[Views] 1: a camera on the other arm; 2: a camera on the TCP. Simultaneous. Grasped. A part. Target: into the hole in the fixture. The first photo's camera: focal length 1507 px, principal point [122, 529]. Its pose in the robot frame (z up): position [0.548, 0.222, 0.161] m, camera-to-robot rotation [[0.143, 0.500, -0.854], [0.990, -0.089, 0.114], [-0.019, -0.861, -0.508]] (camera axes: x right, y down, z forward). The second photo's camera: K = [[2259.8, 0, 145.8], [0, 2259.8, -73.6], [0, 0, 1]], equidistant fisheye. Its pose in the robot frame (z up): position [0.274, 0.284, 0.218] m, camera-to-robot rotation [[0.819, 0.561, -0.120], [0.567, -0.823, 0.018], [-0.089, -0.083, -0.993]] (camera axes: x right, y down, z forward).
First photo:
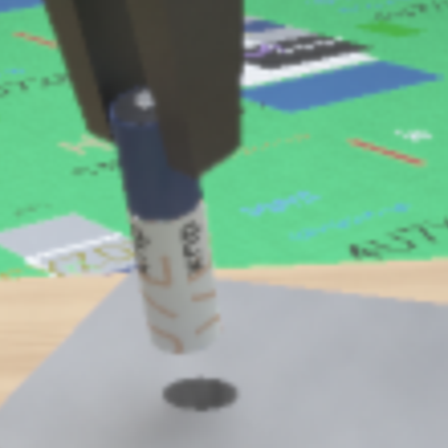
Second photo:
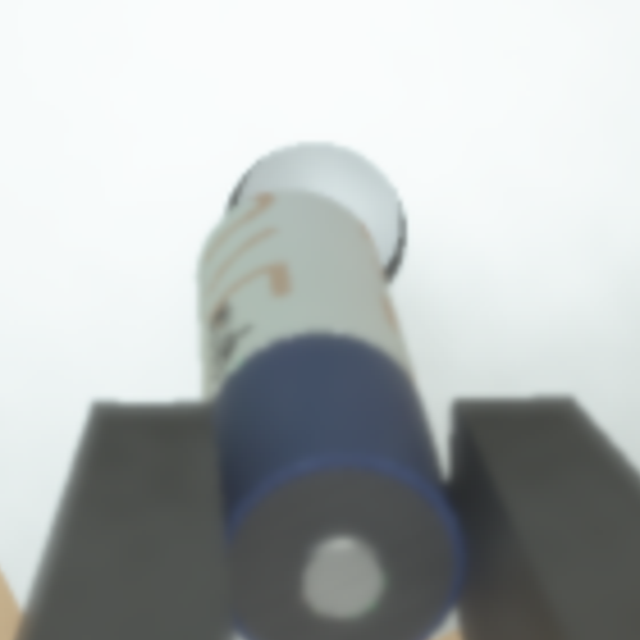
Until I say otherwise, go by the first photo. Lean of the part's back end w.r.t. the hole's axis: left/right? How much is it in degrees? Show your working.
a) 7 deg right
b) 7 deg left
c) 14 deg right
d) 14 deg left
Tip at [185, 332]
50 mm back along its center line: [149, 104]
If it were straight, that would be at [186, 74]
The difference has a component of 35.9 px left
At about 5.66 px/mm, that's 35.9 / 5.66 = 6.3 mm
Its back end leans asin(6.3 / 50) = 7° that way, so its tip points right
Answer: b
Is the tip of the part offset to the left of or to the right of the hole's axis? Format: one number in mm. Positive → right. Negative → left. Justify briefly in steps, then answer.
Tip at [185, 332], hole at [200, 393]
Gap along the axis ≈ 13.5 mm
Pushed straight in, it lands at [185, 394]
Its miss has a component of 15.3 px left
Scale that way ≈ 4.97 px/mm
Offset = 15.3 / 4.97 = 3.1 mm
Answer: -3.1
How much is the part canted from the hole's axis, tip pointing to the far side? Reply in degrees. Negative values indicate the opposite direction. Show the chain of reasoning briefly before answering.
If it were straight, the part would be seen about 67° from end-on
It's seen about 53° from end-on
Its back end leans 67 - 53 = 14° to the near side, so its tip points to the far side
Answer: 14
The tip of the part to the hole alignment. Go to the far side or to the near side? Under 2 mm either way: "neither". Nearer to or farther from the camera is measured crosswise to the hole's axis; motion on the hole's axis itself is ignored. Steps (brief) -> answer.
Tip at [185, 332], hole at [200, 393]
Gap along the axis ≈ 13.5 mm
Pushed straight in, it lands at [185, 394]
Its miss has a component of 1.2 px to the near side
Scale that way ≈ 2.14 px/mm
Offset = 1.2 / 2.14 = 0.6 mm
Answer: neither
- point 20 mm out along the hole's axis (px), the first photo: [201, 300]
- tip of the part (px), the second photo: [288, 275]
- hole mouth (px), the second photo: [314, 233]
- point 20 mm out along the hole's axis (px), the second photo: [310, 247]
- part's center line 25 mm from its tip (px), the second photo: [310, 401]
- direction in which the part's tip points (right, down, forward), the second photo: [0.00, -0.19, 0.98]
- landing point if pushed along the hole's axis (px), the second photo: [292, 264]
